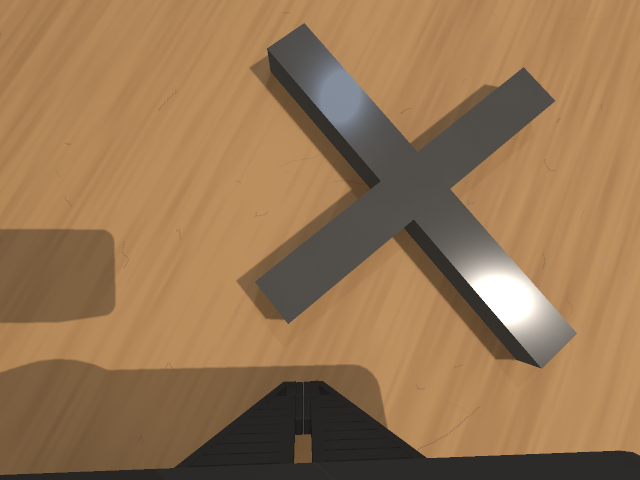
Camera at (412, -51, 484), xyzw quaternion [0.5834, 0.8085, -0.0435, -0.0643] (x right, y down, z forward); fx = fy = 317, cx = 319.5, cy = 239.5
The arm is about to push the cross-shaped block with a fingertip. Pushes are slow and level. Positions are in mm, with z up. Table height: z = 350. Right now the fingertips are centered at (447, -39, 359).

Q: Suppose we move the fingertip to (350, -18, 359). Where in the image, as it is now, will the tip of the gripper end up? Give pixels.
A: (425, 170)

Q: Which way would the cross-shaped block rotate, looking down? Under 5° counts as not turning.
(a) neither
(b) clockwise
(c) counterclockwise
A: a

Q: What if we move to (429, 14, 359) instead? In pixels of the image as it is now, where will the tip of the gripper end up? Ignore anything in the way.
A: (451, 382)

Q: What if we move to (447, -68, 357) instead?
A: (231, 362)
